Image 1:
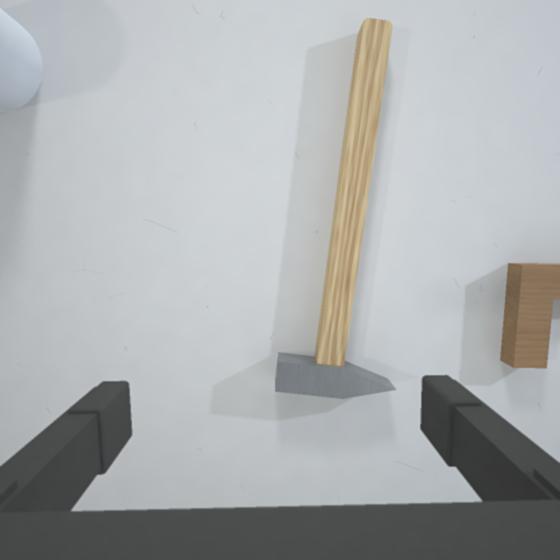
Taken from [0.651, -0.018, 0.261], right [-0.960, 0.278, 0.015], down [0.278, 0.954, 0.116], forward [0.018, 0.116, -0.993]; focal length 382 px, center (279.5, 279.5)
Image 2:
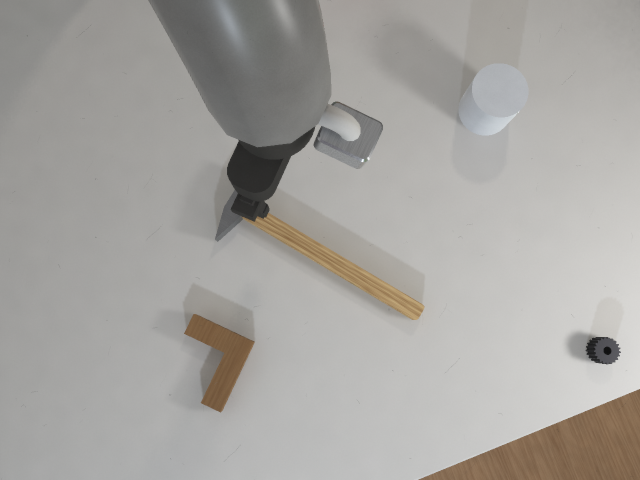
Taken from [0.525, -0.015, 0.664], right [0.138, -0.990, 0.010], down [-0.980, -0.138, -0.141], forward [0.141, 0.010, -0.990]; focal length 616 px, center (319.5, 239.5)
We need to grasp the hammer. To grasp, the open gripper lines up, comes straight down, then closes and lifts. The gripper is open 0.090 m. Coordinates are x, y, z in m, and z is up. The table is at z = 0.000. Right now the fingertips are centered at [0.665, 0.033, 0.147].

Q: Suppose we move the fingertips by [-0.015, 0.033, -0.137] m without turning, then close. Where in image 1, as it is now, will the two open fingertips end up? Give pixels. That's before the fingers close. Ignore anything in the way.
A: [243, 356] and [376, 353]

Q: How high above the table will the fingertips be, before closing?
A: 0.010 m

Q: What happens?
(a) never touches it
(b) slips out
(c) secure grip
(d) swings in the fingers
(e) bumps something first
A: c

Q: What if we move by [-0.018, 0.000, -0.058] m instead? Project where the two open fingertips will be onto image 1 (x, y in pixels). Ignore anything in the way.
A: [216, 341] and [411, 337]

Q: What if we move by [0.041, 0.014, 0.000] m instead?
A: [22, 485] and [306, 478]

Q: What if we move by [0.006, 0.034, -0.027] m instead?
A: [170, 463] and [400, 458]

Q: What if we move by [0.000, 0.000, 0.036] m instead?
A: [70, 483] and [482, 474]
